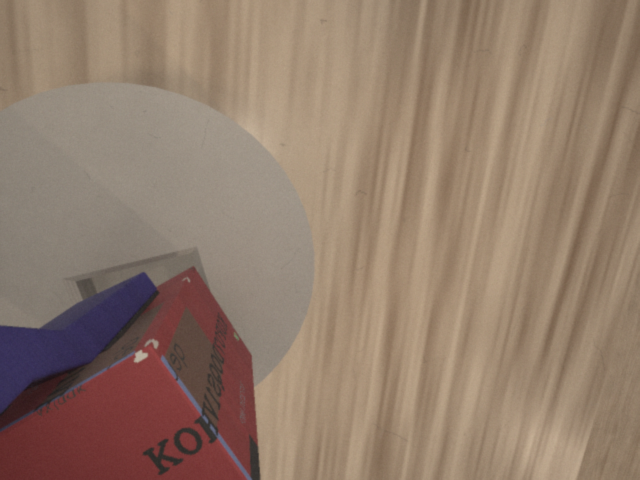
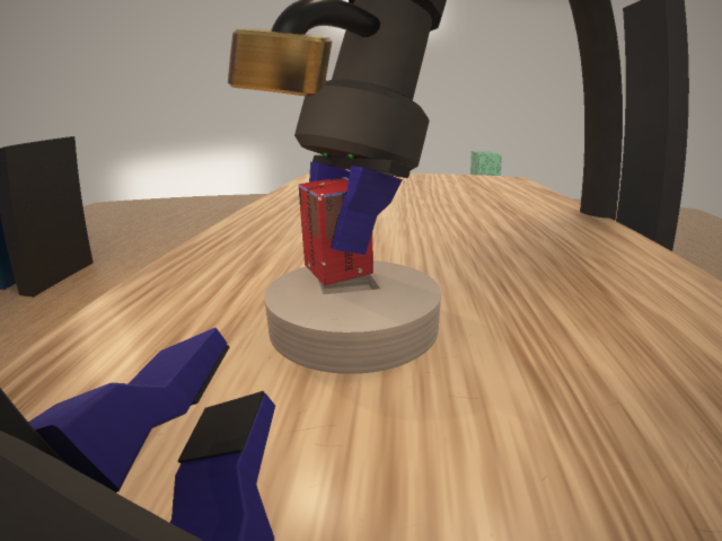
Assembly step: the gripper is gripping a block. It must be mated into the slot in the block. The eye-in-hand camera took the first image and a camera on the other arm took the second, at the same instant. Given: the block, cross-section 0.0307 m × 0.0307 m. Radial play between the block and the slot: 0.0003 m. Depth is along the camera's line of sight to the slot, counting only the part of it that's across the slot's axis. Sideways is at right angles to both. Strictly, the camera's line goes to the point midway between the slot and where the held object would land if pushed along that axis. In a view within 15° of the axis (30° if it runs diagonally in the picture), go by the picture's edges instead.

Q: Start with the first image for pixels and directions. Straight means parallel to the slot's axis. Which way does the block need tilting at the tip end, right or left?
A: Left
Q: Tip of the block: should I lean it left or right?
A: Left.
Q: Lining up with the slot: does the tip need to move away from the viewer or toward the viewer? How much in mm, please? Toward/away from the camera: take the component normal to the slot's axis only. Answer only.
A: 1 mm toward
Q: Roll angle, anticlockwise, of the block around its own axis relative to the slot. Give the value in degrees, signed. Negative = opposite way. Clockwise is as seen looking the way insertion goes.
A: 16
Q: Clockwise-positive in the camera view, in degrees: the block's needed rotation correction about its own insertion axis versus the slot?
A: 16°
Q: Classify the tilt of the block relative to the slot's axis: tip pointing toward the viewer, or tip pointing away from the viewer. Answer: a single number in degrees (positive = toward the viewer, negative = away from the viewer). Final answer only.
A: -5
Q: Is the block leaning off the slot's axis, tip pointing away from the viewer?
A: yes
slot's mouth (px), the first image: (151, 320)
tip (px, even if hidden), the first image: (174, 340)
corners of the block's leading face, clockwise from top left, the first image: (91, 325), (193, 267), (249, 353), (155, 410)
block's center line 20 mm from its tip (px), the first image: (159, 376)
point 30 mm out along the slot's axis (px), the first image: (118, 384)
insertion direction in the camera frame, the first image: [-0.20, -0.23, 0.95]
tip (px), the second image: (338, 269)
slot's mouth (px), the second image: (348, 279)
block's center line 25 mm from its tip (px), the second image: (336, 230)
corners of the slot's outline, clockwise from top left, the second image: (319, 272), (368, 268), (381, 287), (325, 292)
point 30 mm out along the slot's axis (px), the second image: (347, 230)
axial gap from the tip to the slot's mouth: 5 mm
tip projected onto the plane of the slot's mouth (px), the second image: (338, 277)
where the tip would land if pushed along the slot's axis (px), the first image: (177, 332)
